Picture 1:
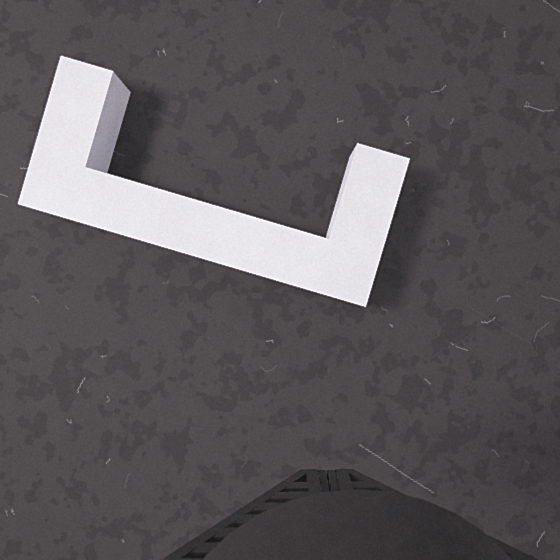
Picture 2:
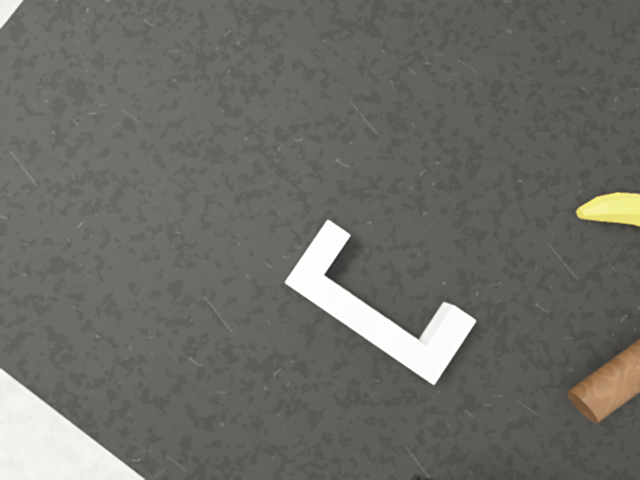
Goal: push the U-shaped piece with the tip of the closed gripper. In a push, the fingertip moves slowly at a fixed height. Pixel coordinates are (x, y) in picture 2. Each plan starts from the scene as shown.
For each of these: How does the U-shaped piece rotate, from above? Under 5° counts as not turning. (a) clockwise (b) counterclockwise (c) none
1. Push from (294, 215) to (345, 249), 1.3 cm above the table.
a
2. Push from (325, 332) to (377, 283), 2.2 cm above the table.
a
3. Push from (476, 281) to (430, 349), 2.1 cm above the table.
a
